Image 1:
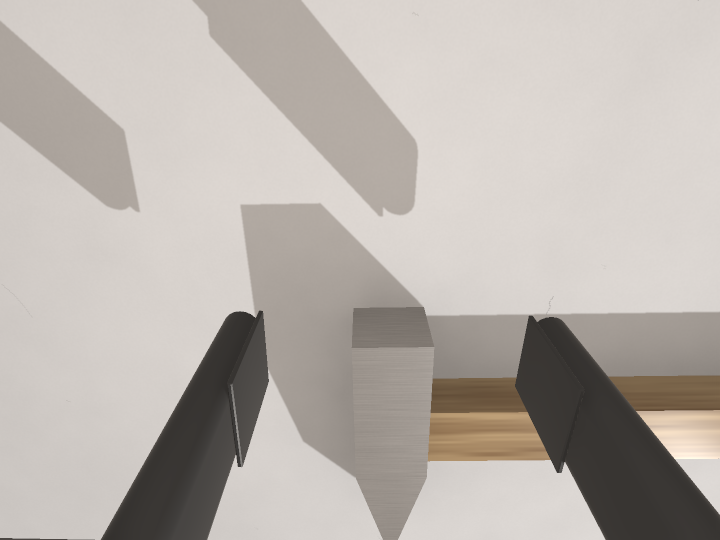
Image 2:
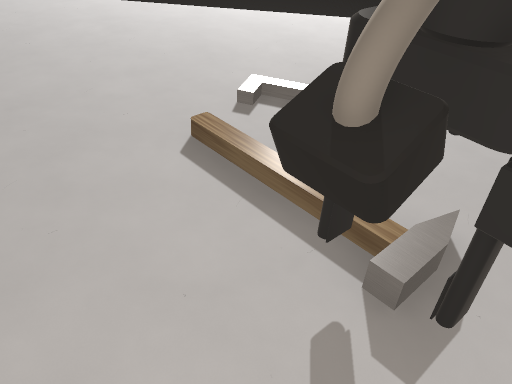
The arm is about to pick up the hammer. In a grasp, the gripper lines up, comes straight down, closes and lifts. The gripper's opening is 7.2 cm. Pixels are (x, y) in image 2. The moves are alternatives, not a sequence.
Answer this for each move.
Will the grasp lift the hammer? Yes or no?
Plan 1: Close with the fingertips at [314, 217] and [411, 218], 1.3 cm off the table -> Yes
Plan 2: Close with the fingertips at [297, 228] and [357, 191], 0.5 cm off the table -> Yes
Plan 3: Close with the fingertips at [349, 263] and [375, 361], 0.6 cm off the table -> No
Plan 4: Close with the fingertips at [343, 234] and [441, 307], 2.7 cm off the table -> No
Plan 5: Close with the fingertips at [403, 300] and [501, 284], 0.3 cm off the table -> No
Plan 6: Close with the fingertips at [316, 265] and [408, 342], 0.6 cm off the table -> No
